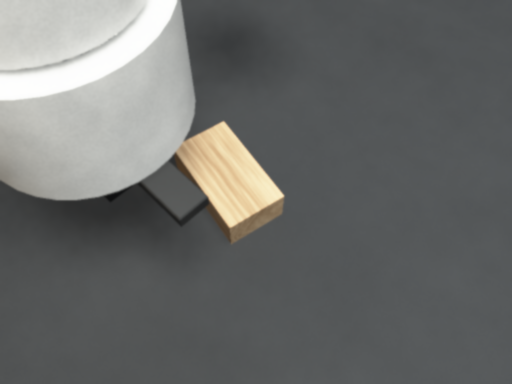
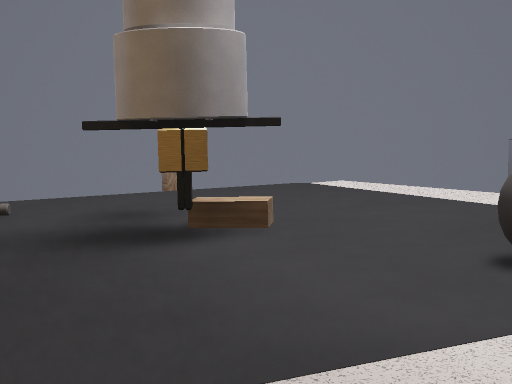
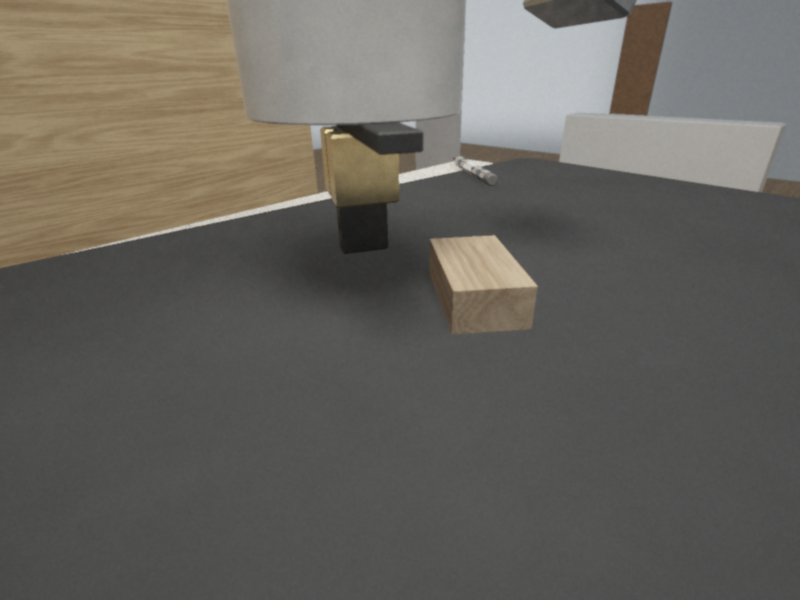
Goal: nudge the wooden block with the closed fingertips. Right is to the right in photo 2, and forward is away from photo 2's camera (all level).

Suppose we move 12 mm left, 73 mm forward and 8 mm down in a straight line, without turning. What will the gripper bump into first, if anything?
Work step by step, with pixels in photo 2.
Path of the gripper's tip: (185, 208) to (179, 208)
Height above the table: 17 mm to 9 mm
After 22 mm, a finger hits the wooden block at (190, 201).
Answer: The wooden block
